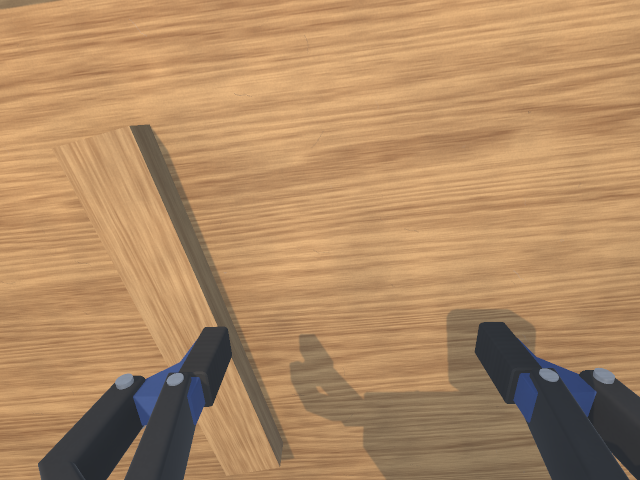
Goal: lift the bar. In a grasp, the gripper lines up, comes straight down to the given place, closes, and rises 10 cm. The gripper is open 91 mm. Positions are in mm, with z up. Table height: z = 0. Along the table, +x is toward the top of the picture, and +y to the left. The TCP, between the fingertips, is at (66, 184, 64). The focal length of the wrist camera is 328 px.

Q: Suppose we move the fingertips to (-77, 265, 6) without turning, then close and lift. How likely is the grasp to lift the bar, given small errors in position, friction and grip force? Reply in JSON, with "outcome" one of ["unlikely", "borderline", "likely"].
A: {"outcome": "likely"}

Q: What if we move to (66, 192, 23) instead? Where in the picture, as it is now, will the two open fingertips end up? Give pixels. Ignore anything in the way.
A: (237, 286) and (423, 282)

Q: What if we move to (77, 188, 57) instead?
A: (222, 307) and (462, 303)
